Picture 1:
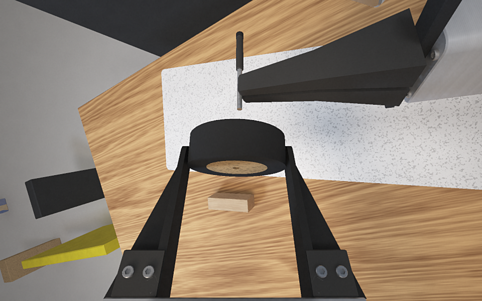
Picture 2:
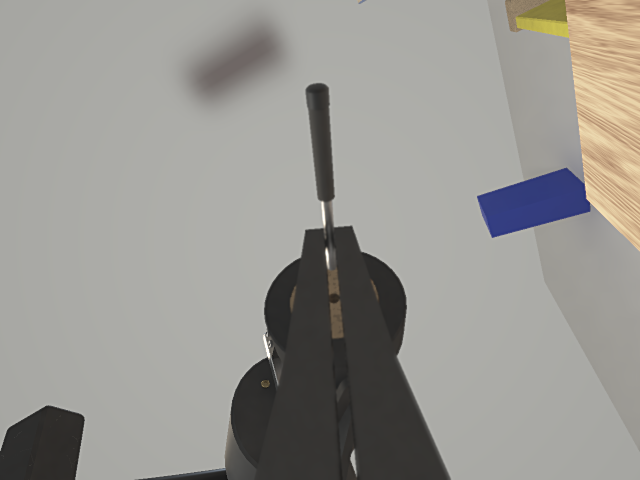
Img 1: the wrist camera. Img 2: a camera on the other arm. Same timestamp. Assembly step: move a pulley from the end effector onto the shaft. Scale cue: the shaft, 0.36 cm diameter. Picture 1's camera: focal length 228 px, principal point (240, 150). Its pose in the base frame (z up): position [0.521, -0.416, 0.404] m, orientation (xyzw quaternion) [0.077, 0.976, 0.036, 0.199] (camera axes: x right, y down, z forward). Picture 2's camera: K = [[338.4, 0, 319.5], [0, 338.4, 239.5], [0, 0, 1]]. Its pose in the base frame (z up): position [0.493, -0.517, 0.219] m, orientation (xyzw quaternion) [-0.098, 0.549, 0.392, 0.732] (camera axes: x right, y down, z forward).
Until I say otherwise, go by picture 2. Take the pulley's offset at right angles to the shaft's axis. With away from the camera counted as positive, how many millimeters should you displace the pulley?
-1.2 mm
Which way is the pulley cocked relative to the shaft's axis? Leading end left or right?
Left
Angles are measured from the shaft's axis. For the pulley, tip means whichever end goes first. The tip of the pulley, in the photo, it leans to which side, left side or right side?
left
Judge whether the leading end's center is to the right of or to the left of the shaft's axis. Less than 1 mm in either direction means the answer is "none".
none
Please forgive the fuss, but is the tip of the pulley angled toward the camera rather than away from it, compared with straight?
Yes
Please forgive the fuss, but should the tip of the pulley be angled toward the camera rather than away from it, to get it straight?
No
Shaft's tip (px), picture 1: (239, 109)
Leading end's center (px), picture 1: (237, 137)
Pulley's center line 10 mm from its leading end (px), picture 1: (237, 153)
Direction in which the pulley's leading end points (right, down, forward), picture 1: [0.02, -0.96, 0.29]
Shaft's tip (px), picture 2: (332, 266)
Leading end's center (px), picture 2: (333, 298)
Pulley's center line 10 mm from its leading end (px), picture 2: (335, 311)
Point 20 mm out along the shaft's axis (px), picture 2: (334, 300)
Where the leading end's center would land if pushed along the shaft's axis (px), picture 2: (330, 264)
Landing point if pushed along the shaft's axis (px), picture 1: (237, 109)
